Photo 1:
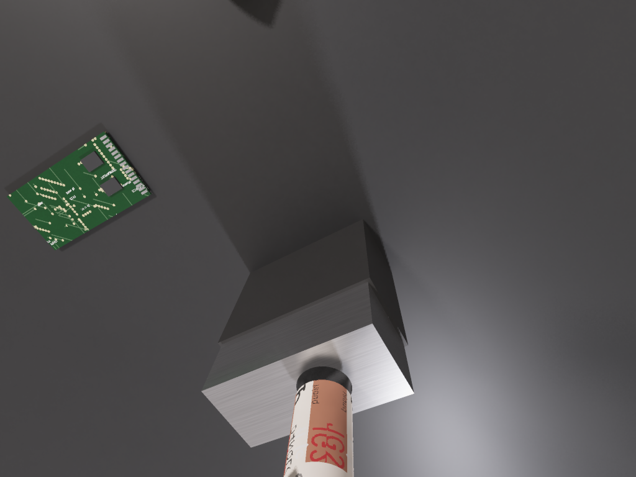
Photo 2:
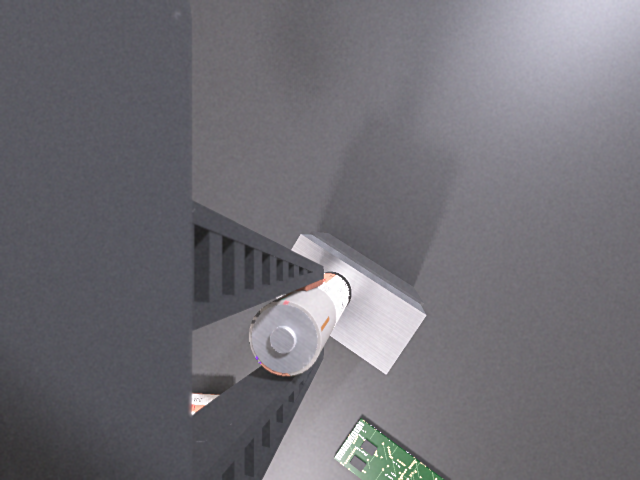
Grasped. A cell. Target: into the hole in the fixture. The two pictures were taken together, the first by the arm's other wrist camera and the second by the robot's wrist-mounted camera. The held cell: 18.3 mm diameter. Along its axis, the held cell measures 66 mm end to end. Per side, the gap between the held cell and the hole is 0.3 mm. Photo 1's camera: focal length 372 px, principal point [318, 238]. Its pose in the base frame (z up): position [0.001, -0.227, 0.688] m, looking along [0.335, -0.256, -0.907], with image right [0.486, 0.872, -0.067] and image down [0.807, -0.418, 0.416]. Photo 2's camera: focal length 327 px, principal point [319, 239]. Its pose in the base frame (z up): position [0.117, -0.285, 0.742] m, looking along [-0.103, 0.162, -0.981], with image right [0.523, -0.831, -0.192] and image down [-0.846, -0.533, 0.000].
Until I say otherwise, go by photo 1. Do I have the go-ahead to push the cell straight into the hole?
Yes. It's lined up and straight, so guide it straight in.
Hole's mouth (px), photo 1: [324, 387]
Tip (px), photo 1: [323, 400]
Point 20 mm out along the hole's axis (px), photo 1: [320, 442]
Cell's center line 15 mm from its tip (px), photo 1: [320, 442]
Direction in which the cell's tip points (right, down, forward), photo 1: [0.07, -0.42, 0.91]
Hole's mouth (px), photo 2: [330, 292]
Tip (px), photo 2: [328, 294]
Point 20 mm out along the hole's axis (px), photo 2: [322, 300]
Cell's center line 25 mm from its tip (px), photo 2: [316, 305]
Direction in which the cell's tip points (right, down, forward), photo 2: [0.19, 0.00, 0.98]
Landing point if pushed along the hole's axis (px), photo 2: [330, 292]
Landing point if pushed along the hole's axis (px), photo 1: [324, 387]
